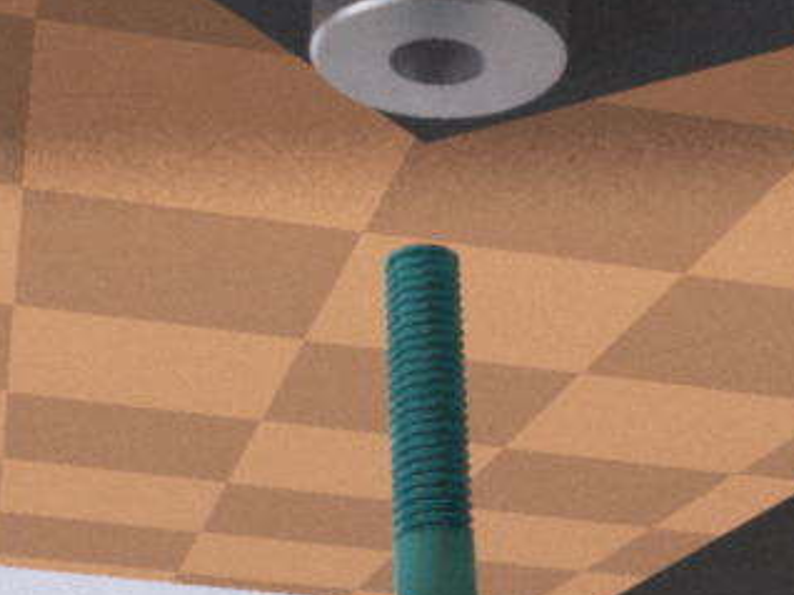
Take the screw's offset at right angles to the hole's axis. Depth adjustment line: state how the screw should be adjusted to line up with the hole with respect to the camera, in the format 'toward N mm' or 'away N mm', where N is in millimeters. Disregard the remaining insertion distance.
toward 12.8 mm
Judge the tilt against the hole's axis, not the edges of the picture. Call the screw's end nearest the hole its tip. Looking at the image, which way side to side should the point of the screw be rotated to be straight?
Right
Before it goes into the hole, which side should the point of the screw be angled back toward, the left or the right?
It should be angled back toward the right.
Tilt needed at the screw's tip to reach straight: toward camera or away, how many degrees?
Toward, 3°
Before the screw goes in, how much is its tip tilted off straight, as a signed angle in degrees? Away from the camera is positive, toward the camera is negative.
+3°
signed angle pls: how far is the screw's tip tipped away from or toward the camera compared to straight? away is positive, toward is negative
+3°
